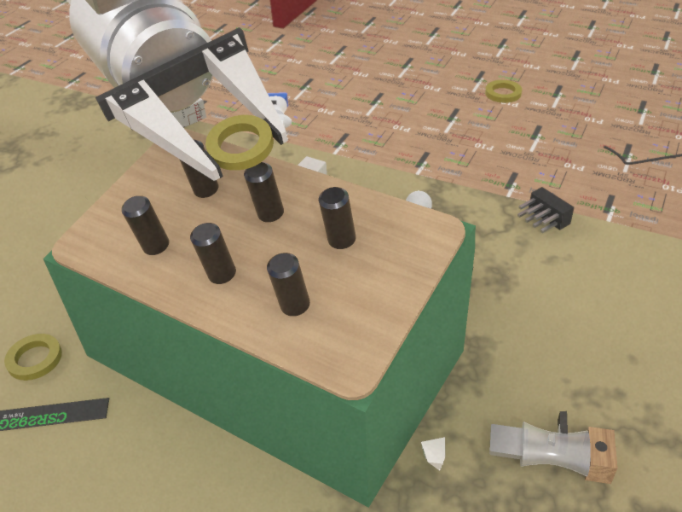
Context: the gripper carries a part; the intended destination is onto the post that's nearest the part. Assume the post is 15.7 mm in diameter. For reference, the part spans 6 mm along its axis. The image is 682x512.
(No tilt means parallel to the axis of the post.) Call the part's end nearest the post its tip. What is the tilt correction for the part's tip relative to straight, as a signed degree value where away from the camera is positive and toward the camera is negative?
-3°
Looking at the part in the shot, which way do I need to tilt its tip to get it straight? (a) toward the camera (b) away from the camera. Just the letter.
a
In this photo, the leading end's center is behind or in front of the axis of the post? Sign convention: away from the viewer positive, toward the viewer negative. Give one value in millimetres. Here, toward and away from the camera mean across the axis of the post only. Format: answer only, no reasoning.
9.9
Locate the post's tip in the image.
[257, 169]
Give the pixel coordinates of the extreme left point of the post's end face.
[246, 173]
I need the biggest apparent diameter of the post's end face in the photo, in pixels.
22
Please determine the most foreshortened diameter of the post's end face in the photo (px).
15
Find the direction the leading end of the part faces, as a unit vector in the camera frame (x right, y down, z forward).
[0.11, 0.58, 0.81]
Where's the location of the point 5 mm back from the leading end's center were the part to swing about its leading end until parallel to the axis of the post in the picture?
[238, 139]
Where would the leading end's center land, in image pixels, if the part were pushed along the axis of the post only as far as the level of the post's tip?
[245, 160]
